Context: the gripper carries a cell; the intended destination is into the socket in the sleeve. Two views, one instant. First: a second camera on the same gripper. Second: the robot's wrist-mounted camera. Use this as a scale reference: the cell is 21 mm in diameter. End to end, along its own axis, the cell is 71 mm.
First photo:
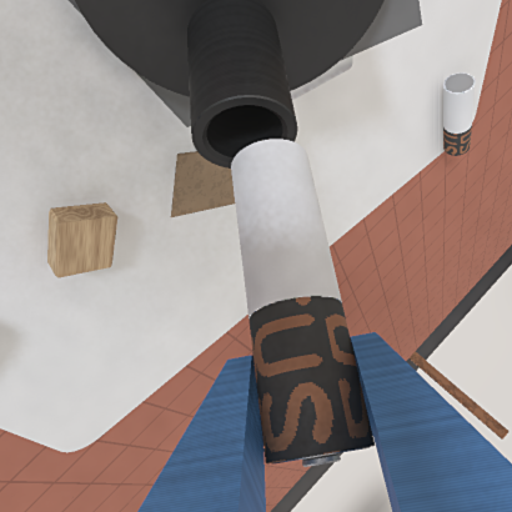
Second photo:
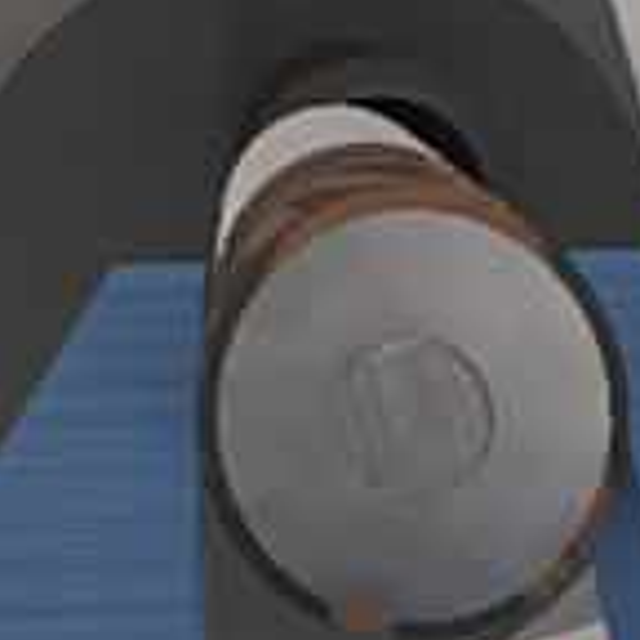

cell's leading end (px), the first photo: (269, 164)
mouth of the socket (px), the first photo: (245, 136)
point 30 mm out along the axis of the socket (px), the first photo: (257, 228)
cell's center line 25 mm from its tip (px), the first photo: (284, 246)
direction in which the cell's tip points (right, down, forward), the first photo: [-0.14, -0.86, 0.49]
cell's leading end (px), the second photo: (334, 219)
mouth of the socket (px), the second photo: (382, 206)
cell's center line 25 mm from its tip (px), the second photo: (352, 262)
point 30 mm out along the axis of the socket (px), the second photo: (418, 258)
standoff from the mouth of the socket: 10.9 mm
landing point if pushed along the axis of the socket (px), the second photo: (327, 203)
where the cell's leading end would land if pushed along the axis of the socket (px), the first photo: (264, 133)

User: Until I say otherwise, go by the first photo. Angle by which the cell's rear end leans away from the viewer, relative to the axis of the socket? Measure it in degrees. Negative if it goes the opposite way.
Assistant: 1
